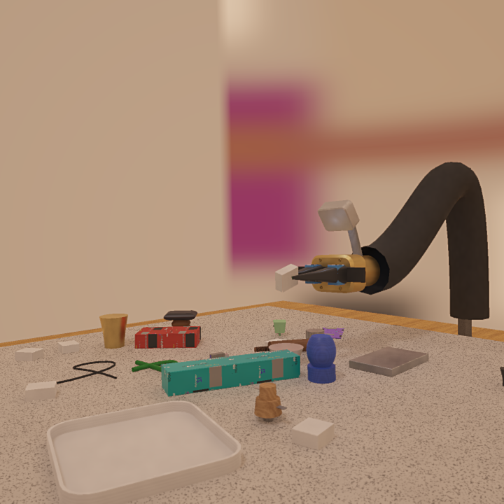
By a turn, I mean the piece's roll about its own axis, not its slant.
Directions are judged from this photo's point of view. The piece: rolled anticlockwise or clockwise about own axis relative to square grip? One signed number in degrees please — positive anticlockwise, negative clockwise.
-17
